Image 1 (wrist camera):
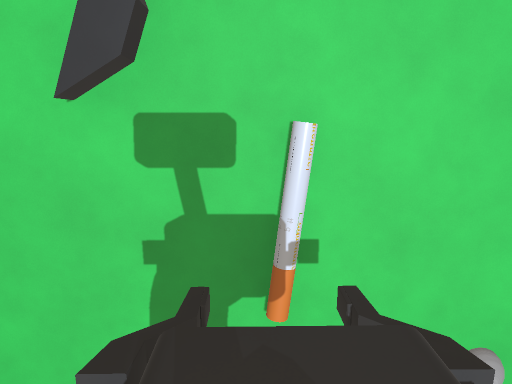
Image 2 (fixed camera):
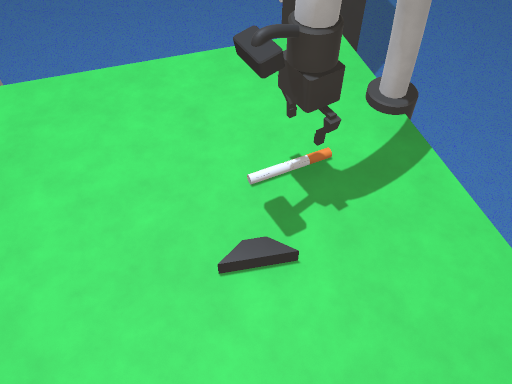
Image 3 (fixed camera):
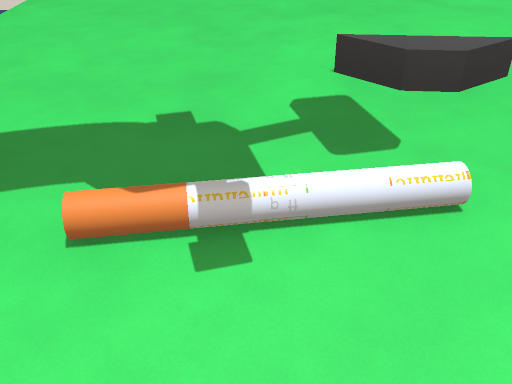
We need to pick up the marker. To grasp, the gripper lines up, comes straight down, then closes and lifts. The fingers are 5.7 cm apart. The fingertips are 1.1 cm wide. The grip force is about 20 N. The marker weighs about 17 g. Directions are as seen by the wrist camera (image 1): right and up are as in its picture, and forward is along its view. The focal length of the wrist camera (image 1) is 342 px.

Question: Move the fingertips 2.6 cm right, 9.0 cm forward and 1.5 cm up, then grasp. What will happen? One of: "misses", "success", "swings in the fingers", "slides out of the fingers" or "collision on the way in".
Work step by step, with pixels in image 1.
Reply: Open fingertips: [263, 238] and [343, 237]
Their height above the table: 0.4 cm
Way in: clear.
The fingers overlap it by 1.3 cm from their tips.
Width at the pads: 1.5 cm
Once gripped, the pads press on it head-on.
Weight: about 17 g
Center of mass: [290, 225], 1.1 cm horizontally from the middle of where it's gripped
The pads can hold that.
Answer: success
